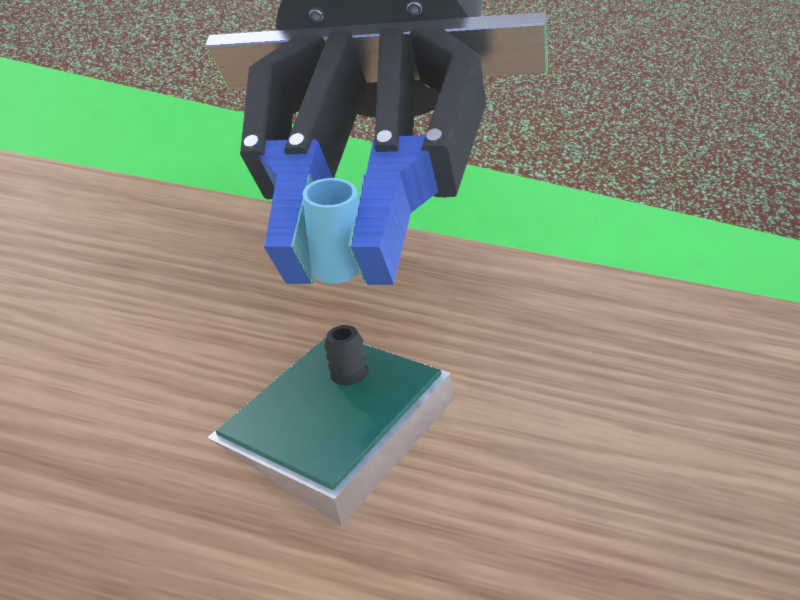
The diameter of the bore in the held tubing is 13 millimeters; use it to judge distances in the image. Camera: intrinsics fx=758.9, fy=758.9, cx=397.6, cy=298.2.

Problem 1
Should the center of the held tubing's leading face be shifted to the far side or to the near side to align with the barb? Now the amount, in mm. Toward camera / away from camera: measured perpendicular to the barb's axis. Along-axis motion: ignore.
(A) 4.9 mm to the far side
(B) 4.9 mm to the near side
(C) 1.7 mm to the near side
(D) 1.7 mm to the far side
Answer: B
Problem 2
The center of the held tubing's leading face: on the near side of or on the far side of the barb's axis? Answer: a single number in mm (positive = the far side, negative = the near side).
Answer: +4.9
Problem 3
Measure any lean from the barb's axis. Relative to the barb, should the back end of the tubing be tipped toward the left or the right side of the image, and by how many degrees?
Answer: Toward the left side, 4.8 degrees
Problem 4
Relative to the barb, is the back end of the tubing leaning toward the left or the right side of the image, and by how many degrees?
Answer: Toward the right side, 4.8 degrees
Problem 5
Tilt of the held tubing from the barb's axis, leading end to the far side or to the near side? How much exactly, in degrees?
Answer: far side, 8.4°
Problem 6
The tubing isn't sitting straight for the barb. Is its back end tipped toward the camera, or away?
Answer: Toward
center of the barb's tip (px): [341, 334]
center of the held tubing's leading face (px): [335, 268]
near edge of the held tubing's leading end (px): [338, 284]
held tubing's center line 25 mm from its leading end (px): [330, 199]
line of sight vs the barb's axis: 55.2°
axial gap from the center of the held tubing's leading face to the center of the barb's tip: 20.9 mm
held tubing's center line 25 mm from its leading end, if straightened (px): [321, 194]
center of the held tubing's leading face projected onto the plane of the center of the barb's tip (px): [346, 324]
